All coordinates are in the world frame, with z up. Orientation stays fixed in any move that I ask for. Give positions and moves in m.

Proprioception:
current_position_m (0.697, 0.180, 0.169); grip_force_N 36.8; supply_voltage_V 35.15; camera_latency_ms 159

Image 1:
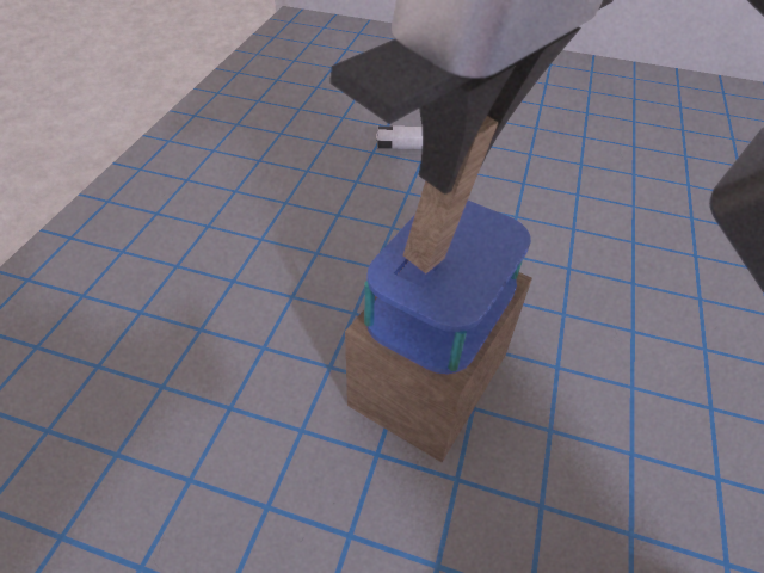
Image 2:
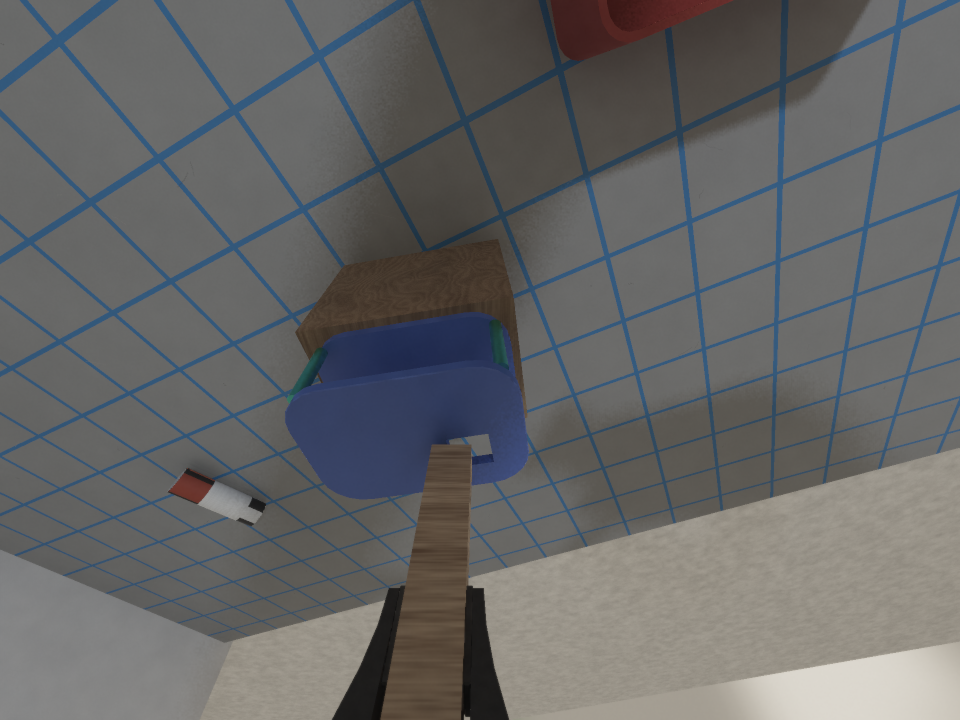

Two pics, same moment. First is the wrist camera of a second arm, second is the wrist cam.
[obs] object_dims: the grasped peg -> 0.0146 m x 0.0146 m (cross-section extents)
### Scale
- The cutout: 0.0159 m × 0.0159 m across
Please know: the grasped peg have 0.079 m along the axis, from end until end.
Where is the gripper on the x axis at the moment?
0.697
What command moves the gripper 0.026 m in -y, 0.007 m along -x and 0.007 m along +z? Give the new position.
(0.690, 0.154, 0.176)
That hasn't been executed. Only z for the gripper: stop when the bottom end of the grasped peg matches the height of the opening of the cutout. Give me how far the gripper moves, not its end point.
(0.000, 0.000, -0.002)
